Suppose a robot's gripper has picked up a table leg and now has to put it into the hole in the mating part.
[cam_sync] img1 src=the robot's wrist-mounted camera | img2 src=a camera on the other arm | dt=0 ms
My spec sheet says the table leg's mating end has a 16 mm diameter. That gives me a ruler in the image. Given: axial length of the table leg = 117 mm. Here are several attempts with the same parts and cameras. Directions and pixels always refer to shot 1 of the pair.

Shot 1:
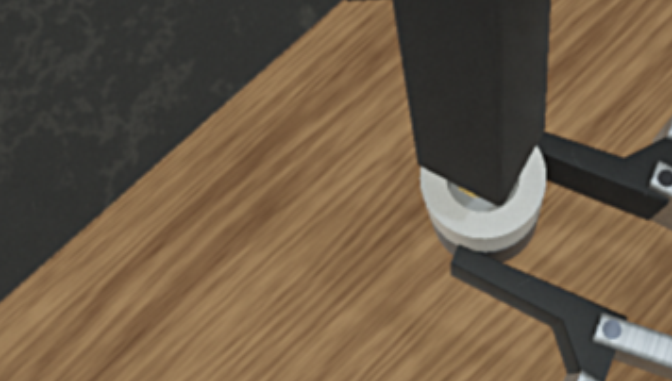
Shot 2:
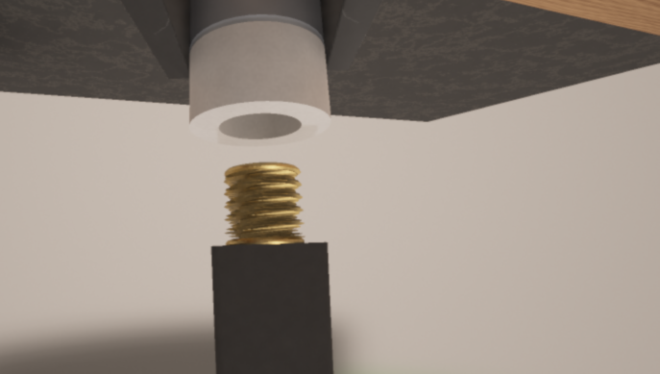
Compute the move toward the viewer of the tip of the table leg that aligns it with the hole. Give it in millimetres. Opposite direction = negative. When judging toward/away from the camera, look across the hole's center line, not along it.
0.0
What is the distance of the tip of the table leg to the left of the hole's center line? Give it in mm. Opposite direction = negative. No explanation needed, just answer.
0.0
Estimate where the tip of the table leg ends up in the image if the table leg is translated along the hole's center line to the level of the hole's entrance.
[482, 176]

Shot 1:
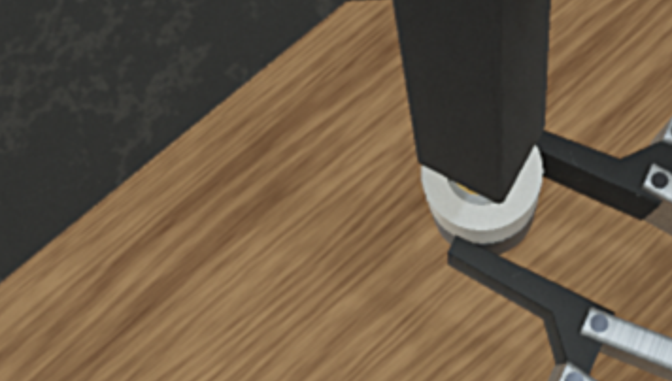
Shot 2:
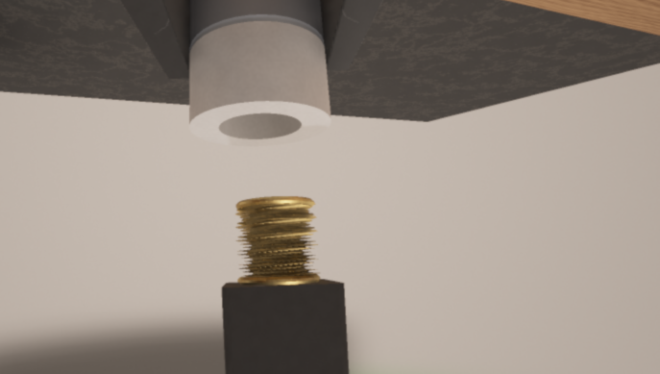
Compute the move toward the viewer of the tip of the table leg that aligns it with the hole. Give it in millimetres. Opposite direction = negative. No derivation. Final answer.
-2.7
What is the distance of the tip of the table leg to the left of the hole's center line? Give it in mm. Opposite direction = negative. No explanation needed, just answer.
-0.3
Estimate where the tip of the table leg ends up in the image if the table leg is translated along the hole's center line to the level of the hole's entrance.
[483, 181]

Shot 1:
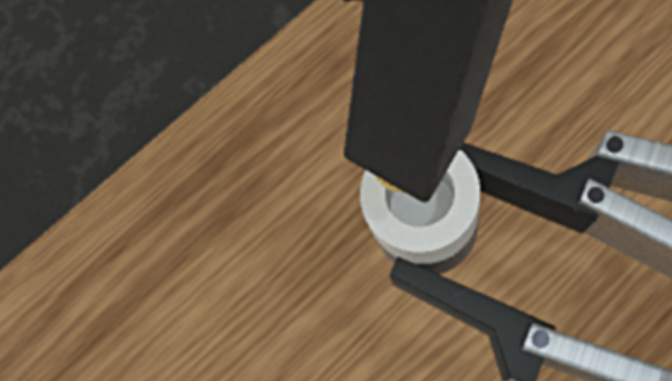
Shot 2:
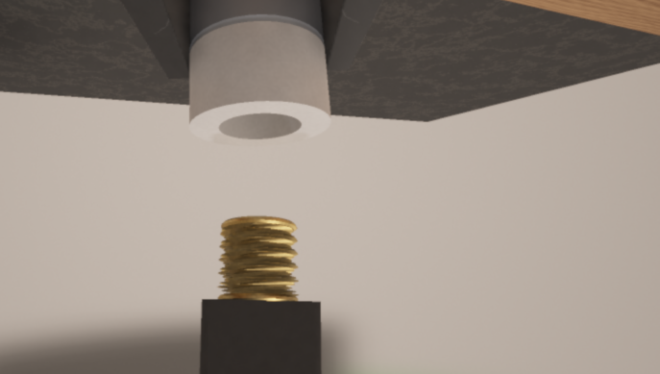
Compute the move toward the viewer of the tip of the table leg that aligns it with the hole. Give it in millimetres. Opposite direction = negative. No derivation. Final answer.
2.9
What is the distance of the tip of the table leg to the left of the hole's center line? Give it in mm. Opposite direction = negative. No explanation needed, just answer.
1.9
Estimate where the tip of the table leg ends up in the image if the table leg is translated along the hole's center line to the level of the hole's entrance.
[409, 183]

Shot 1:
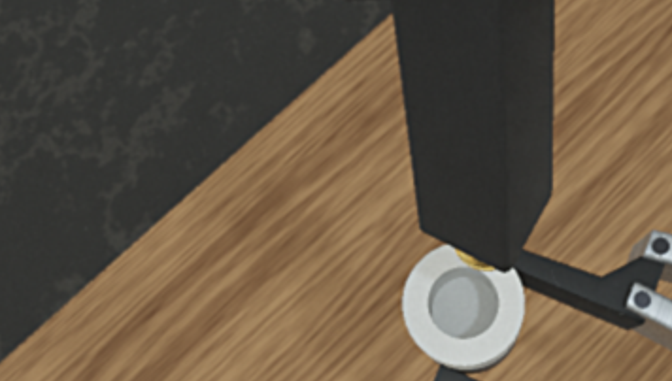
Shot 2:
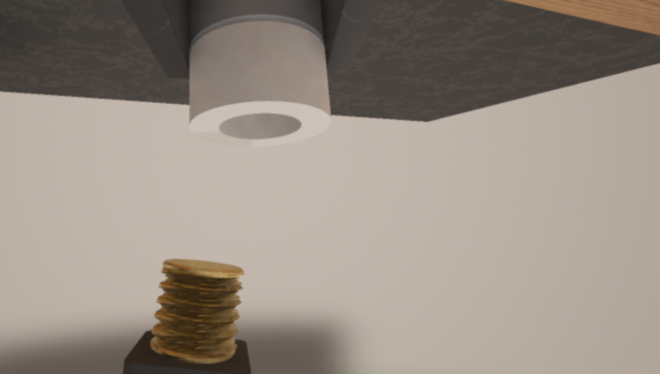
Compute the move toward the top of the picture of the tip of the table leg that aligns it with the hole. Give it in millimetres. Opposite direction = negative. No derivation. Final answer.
-9.9
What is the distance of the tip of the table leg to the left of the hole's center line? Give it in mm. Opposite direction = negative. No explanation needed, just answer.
-6.4
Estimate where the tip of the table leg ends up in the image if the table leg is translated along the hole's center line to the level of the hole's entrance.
[488, 261]

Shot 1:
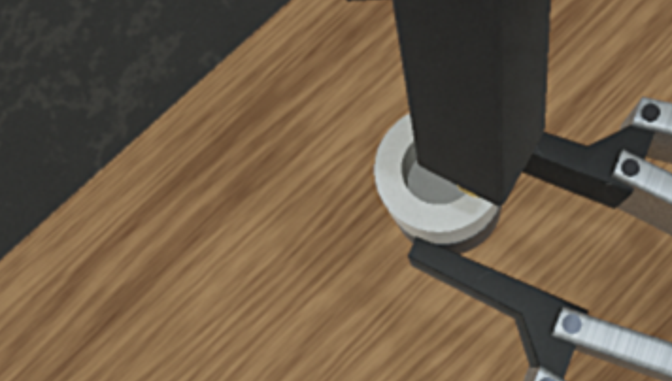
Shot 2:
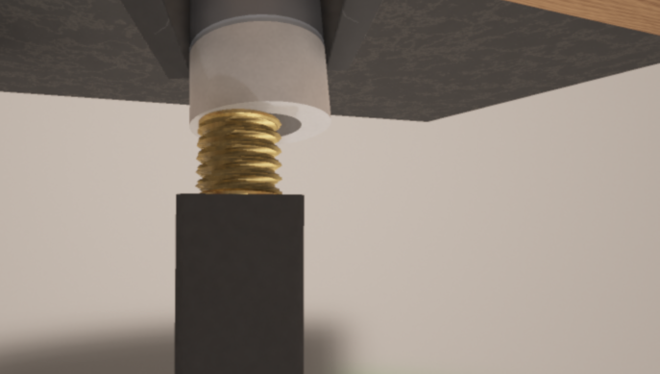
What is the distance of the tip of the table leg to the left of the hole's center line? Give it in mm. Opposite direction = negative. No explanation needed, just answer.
-9.8
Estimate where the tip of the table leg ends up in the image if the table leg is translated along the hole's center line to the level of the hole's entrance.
[482, 166]
